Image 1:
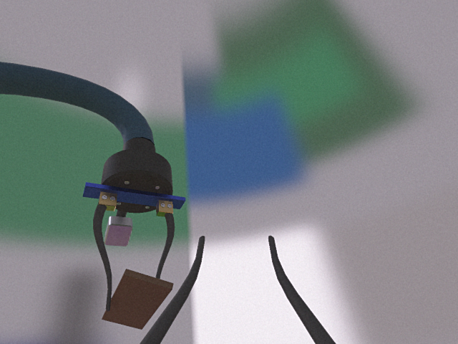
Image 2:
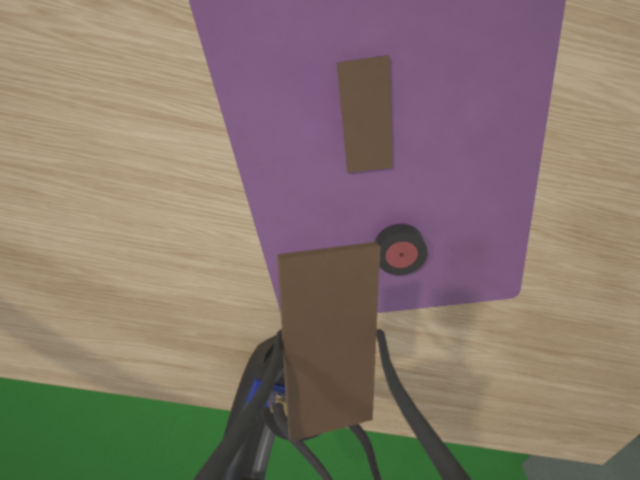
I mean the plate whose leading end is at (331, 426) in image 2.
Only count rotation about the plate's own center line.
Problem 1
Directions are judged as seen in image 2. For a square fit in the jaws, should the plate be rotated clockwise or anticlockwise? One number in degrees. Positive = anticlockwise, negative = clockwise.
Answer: -18

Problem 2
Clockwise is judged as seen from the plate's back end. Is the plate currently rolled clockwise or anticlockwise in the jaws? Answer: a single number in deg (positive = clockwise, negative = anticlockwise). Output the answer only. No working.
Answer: -18
